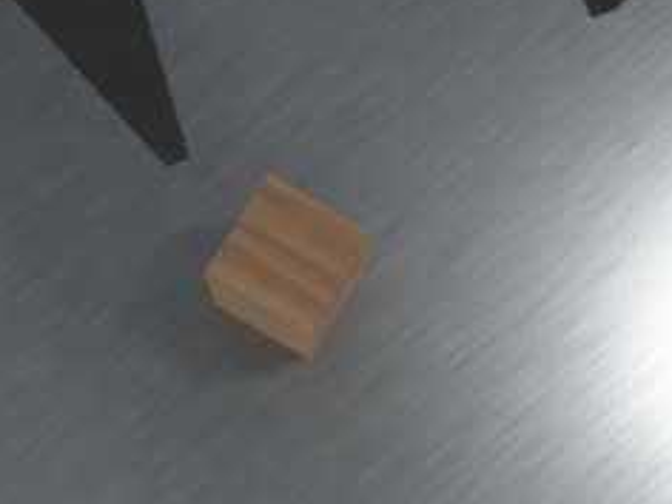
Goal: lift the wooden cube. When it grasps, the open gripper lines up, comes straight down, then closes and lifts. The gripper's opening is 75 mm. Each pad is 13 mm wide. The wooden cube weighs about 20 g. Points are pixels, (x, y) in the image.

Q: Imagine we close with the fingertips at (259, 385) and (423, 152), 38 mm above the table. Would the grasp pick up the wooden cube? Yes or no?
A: No
